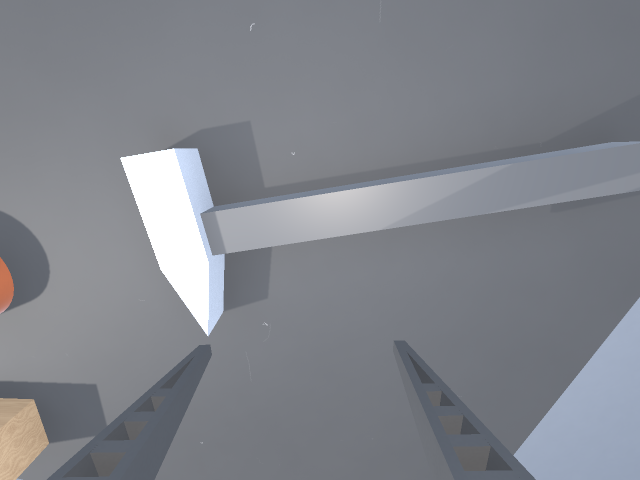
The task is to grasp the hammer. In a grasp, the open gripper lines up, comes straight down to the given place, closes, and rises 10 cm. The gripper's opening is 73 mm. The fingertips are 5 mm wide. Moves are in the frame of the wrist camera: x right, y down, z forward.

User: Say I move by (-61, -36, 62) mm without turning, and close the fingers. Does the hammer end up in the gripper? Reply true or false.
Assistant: true
